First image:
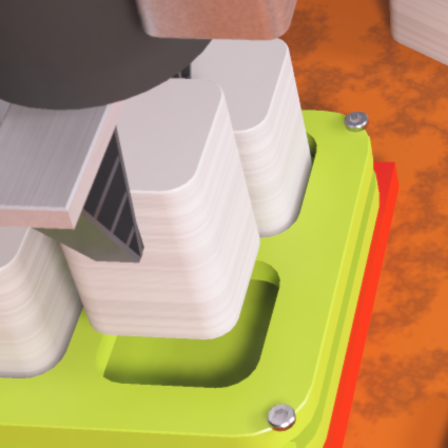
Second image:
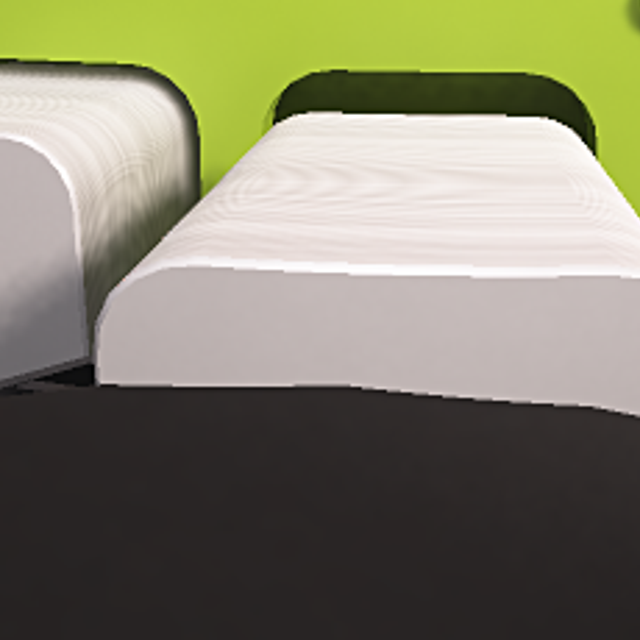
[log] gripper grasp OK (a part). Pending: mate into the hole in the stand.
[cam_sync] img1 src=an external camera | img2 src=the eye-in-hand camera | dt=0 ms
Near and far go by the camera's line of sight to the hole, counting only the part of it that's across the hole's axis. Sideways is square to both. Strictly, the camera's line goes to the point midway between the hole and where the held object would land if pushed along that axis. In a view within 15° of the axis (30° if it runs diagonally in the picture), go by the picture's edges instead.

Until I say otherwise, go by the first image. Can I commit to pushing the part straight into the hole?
Yes. It's lined up and straight, so guide it straight in.
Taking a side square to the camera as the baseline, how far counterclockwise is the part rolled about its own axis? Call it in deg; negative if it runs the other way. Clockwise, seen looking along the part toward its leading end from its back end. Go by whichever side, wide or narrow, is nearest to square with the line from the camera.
-27
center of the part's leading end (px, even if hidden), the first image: (176, 279)
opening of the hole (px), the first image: (189, 319)
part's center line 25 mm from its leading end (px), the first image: (155, 210)
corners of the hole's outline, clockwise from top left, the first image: (132, 254), (286, 261), (251, 390), (86, 381)
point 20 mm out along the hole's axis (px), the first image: (173, 267)
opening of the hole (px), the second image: (427, 236)
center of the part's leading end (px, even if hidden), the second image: (420, 278)
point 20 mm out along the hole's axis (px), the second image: (423, 290)
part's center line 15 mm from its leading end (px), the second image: (417, 329)
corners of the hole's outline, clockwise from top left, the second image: (260, 68), (599, 73), (583, 385), (266, 378)
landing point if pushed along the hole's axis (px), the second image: (423, 239)
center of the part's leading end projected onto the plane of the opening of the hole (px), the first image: (188, 318)
